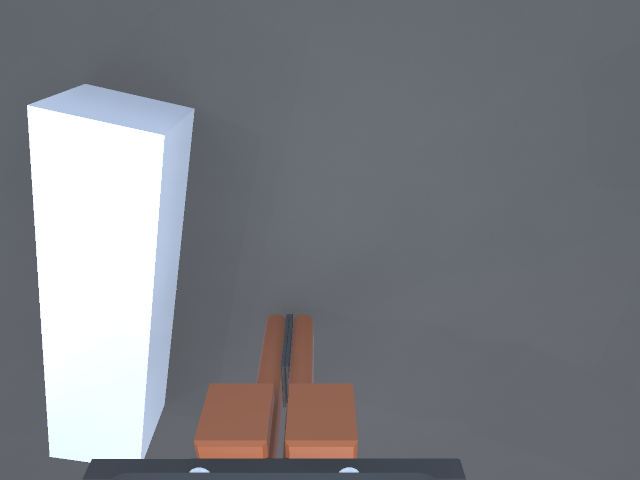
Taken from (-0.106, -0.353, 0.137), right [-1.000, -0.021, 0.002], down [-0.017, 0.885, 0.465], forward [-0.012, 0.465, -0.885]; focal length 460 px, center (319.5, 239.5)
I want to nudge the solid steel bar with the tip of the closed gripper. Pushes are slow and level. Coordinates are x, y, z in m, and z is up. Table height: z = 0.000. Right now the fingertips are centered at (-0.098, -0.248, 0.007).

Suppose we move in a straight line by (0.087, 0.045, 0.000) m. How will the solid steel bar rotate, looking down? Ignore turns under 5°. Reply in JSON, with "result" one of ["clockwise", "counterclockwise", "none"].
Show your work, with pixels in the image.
The push goes from (290, 332) to (73, 418).
In the image, it goes mostly left.
The center of mass is at (115, 298). Projected to the push's height, it's at (124, 284).
The push's line passes below the center of mass.
Pushing left, below the center of mass, turns it clockwise.
Answer: {"result": "clockwise"}
